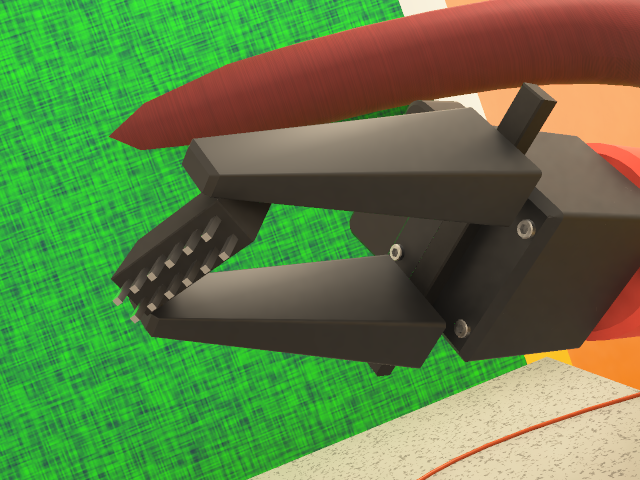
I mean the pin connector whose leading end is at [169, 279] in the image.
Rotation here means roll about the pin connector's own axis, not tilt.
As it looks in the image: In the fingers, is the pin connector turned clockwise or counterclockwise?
Clockwise
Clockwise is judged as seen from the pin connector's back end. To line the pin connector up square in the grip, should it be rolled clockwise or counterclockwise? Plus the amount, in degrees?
Clockwise, 26.4°
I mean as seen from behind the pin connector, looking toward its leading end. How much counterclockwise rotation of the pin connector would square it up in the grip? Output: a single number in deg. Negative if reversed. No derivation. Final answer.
-26.4
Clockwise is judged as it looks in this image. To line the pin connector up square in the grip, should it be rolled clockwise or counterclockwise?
Counterclockwise
